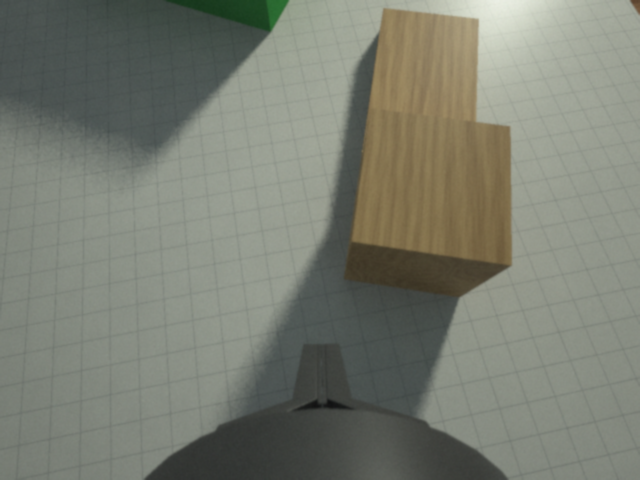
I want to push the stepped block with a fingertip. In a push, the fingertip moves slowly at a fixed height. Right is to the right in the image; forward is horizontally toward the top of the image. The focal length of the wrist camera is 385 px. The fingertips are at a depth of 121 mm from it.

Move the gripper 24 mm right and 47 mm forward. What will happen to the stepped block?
It slides along with almost no turn.
